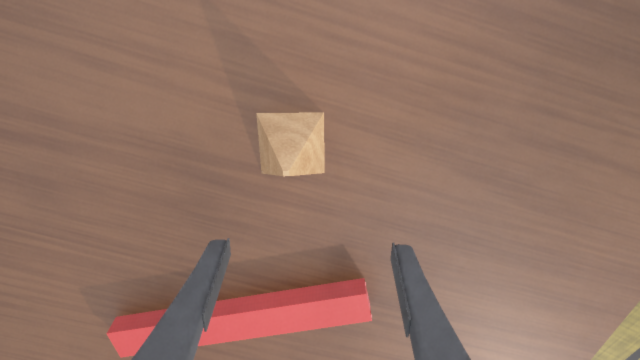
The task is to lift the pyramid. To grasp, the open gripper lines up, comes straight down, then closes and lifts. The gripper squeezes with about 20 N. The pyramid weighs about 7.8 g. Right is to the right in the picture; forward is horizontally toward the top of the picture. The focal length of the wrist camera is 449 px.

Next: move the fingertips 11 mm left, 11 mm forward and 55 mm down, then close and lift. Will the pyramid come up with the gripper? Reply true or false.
true

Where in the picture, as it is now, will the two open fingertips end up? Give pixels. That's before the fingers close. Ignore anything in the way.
(228, 157) and (355, 160)

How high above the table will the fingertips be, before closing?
17 mm
